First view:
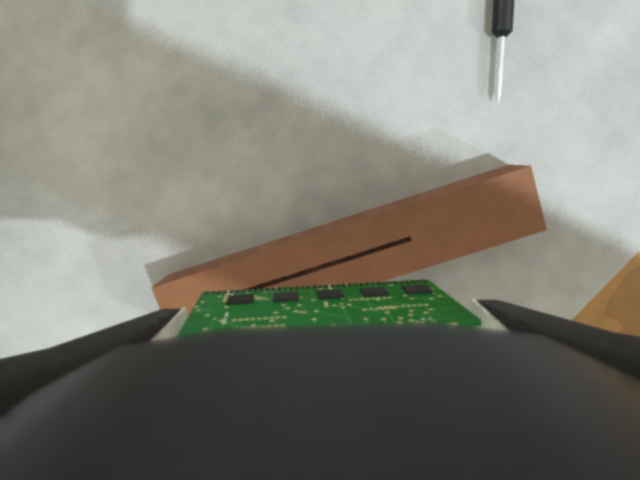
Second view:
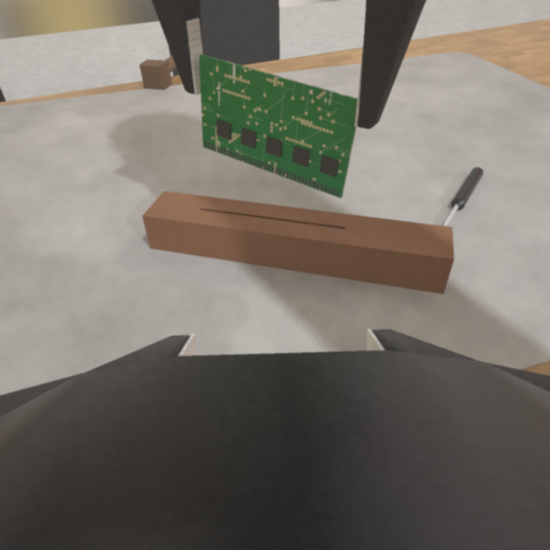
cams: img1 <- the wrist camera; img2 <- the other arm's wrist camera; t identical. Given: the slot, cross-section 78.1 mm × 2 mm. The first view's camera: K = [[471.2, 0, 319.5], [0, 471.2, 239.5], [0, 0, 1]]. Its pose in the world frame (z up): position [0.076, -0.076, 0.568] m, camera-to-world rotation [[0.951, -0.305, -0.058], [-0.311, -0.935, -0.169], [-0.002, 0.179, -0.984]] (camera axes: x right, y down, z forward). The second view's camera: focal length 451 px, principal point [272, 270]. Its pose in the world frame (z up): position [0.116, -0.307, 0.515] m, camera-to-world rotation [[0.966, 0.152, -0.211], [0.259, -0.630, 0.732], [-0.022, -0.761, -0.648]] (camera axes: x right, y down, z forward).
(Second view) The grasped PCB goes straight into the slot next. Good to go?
Not yet. Swing the grasped PCB's rear end 5° left and 2° away from the camera, pivoting on its leading end. Turn it 16° counterclockwise, as seen from its rear end. Then slide it straight in.
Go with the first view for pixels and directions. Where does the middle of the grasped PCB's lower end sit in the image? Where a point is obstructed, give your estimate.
[317, 287]
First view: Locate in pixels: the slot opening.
[317, 268]
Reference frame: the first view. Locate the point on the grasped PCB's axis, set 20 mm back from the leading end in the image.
[323, 304]
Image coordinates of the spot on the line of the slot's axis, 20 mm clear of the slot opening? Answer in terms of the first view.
[317, 281]
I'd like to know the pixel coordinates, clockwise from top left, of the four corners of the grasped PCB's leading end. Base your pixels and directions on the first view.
[207, 291], [422, 279], [422, 283], [208, 295]
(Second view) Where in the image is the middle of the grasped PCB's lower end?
[268, 170]
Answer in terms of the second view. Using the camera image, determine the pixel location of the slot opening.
[269, 218]
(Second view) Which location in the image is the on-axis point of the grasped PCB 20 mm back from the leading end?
[271, 131]
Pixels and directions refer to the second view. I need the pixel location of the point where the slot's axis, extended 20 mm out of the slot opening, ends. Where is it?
[268, 184]
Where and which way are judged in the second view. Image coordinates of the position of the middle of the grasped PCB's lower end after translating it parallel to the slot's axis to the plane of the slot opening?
[269, 218]
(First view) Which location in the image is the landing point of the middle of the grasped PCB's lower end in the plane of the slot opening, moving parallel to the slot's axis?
[318, 268]
